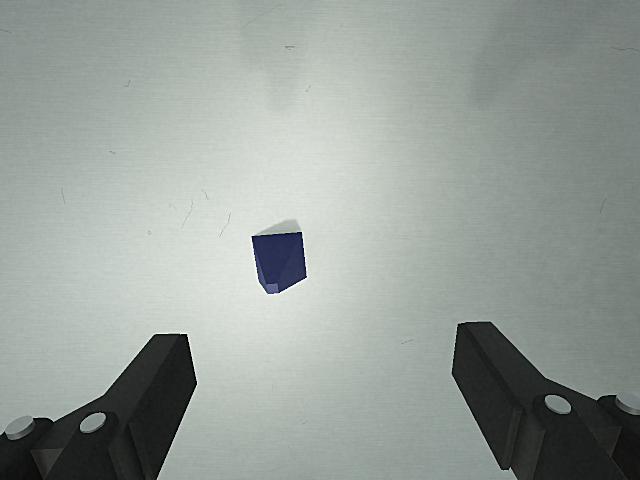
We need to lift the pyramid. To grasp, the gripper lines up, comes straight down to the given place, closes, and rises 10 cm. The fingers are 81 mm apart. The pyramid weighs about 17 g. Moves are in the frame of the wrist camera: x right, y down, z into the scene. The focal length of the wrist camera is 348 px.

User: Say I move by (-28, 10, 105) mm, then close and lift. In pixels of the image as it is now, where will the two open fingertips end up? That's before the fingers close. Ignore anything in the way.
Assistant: (209, 315) and (341, 310)

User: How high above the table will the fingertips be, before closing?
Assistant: 28 mm

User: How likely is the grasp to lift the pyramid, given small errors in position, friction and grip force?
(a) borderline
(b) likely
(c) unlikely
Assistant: c
